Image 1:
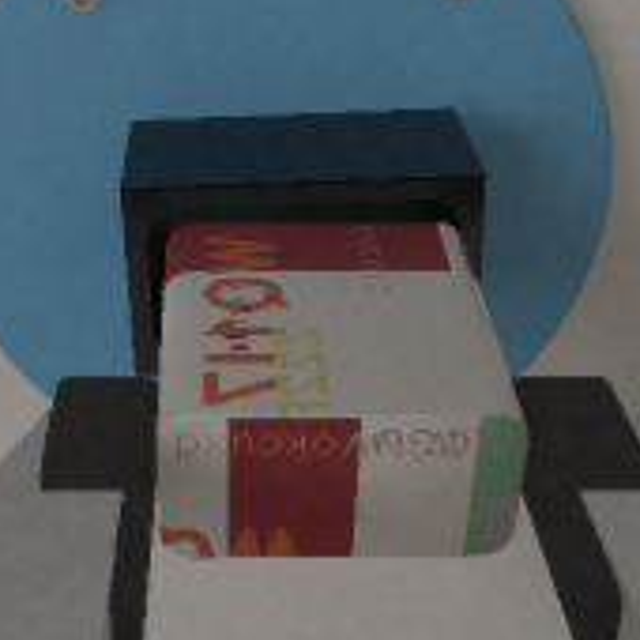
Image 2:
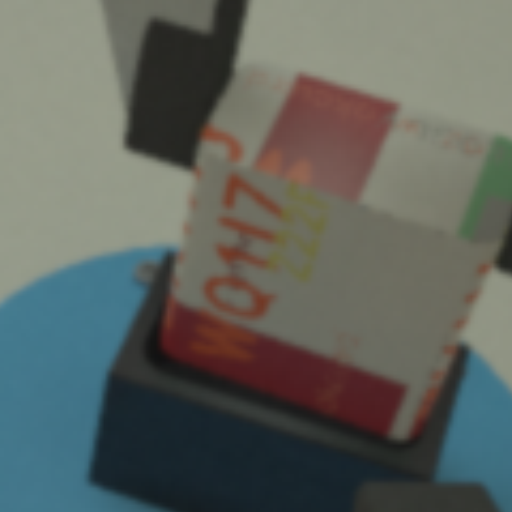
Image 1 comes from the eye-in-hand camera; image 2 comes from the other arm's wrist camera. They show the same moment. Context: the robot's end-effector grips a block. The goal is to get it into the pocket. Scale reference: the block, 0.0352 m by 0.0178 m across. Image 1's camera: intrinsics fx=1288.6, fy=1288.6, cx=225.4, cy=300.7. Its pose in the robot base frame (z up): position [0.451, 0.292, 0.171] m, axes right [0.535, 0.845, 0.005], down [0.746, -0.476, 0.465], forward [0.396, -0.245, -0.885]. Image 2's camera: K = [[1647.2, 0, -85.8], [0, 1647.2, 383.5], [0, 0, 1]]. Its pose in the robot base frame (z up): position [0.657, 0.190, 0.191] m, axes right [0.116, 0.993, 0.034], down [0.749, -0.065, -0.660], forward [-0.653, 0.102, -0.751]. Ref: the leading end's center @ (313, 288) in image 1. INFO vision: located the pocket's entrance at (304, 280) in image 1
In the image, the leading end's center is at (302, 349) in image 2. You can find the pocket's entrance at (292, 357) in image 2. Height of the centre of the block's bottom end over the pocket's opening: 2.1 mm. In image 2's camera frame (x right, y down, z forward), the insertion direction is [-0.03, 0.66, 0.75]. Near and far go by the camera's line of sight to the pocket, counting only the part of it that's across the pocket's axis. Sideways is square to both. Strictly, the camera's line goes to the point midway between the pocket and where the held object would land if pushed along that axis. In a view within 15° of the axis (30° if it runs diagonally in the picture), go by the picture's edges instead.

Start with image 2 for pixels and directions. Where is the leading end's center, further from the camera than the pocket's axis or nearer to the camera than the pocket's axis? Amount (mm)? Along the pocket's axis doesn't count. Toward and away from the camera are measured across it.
0.0 mm

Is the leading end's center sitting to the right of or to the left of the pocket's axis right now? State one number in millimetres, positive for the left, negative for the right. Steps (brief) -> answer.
Leading end at (302, 349), pocket at (292, 357)
Gap along the axis ≈ 2.1 mm
Pushed straight in, it lands at (299, 359)
Its miss has a component of 7.5 px to the right
Scale that way ≈ 7.69 px/mm
Offset = 7.5 / 7.69 = 1.0 mm
=> -1.0

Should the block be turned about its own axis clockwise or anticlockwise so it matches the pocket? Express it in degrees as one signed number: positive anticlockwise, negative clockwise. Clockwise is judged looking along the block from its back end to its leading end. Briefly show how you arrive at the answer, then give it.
Across its leading end, its midline runs from (177, 304) to (433, 396)
Matched to the pocket, that would run from (175, 307) to (435, 392)
So it's rolled about 2° clockwise
=> 2

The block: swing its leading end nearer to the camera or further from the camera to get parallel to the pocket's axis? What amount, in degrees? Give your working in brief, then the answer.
If it were straight, the block would be seen about 45° from end-on
It's seen about 40° from end-on
Its back end leans 45 - 40 = 5° nearer to the camera, so its leading end points further from the camera
=> nearer, 5°
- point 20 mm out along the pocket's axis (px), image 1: (315, 364)
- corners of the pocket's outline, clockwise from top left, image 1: (144, 210), (462, 198), (455, 347), (155, 358)
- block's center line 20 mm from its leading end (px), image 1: (326, 385)
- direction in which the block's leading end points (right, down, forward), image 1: [-0.01, -0.53, 0.85]
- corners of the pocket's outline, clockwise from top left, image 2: (179, 266), (448, 351), (416, 458), (133, 364)
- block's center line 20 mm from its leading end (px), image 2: (334, 247)
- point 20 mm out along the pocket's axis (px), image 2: (325, 249)
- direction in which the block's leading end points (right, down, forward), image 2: [-0.01, 0.60, 0.80]
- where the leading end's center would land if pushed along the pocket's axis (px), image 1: (312, 280)

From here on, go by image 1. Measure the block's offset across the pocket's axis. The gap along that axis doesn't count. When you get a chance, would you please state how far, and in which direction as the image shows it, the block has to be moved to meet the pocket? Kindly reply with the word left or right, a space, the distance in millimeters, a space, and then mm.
left 1.0 mm

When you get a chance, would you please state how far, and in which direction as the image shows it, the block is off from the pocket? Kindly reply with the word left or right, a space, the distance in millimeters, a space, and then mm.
right 1.0 mm
